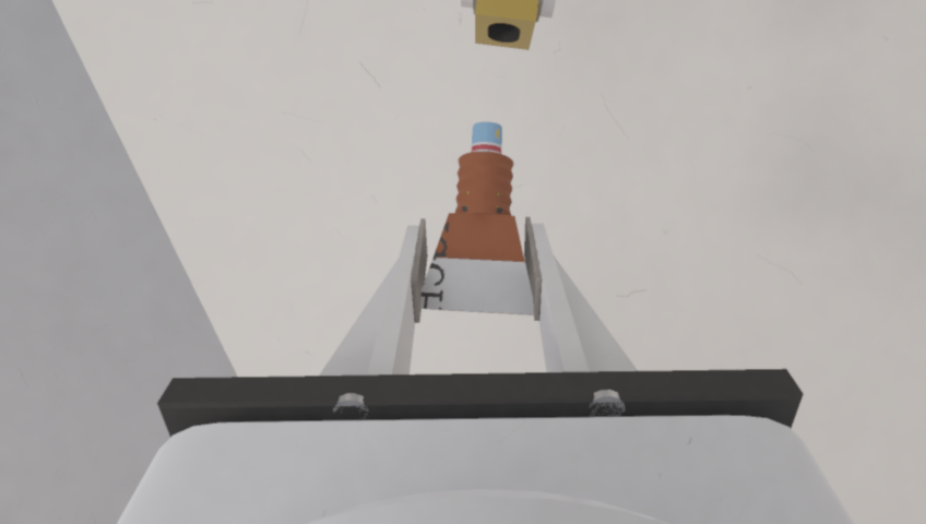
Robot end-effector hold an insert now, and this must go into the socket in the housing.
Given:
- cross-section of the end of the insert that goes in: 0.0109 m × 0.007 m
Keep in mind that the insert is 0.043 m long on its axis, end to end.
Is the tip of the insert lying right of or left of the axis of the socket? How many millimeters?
Left, 0.8 mm
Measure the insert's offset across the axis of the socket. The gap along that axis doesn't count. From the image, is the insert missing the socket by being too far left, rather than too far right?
Yes
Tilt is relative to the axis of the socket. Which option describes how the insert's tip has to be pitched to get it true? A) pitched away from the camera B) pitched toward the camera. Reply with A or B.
B
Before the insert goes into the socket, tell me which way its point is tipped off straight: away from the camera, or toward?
Away
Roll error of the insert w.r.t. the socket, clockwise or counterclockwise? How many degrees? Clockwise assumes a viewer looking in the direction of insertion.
Counterclockwise, 3°
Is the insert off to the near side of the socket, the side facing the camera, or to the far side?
far
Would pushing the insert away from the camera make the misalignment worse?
Yes
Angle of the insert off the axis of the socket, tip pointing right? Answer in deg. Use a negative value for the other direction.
-4
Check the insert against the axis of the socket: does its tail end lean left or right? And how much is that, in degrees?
Right, 4°
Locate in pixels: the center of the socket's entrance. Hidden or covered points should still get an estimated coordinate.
[503, 33]
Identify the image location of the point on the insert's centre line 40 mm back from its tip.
[478, 300]
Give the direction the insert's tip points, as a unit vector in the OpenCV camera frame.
[0.06, -0.99, 0.09]
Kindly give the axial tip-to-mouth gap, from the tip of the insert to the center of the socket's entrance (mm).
21.8 mm
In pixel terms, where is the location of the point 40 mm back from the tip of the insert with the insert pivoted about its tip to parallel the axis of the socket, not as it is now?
[465, 298]
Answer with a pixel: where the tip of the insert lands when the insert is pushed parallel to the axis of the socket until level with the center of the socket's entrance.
[499, 36]
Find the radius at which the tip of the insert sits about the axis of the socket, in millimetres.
2.4 mm
